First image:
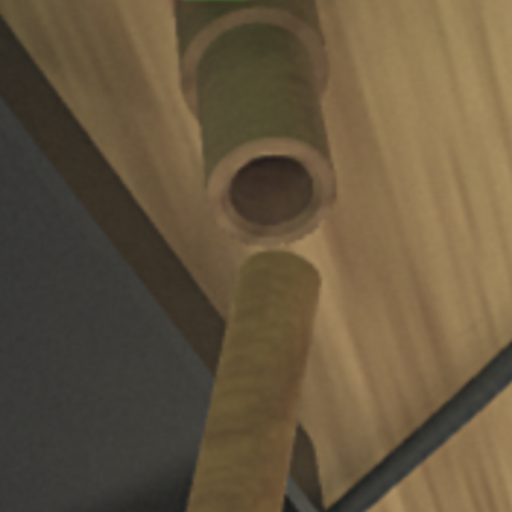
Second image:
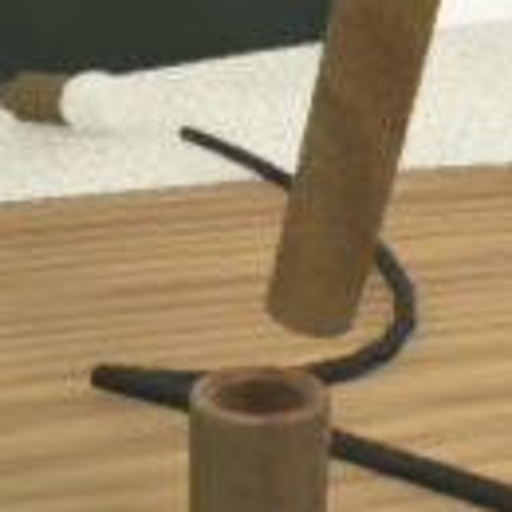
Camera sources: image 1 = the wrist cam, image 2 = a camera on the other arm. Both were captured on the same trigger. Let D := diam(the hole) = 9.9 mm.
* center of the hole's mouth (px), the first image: [271, 195]
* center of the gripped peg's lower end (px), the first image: [279, 278]
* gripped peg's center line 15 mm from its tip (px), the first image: [259, 381]
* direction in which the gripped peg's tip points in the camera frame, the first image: [0.19, -0.81, 0.55]
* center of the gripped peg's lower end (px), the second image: [309, 310]
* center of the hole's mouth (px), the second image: [259, 391]
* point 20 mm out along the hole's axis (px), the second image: [259, 209]
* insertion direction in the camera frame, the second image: [0.07, 0.88, 0.47]
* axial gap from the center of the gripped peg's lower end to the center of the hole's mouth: 9.1 mm
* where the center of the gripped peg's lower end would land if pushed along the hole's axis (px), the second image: [308, 391]
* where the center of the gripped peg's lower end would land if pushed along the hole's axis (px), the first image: [273, 231]
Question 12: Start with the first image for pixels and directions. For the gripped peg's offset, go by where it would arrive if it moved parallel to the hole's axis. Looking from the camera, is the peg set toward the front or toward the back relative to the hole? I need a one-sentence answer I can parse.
It is set toward the back.
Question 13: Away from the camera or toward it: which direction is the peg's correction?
Toward the camera.
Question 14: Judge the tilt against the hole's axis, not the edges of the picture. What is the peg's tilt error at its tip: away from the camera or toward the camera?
The tip is off by 10° toward the camera.
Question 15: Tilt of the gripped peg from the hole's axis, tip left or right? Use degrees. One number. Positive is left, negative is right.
-15
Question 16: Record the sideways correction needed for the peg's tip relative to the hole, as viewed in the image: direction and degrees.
Left, 15°
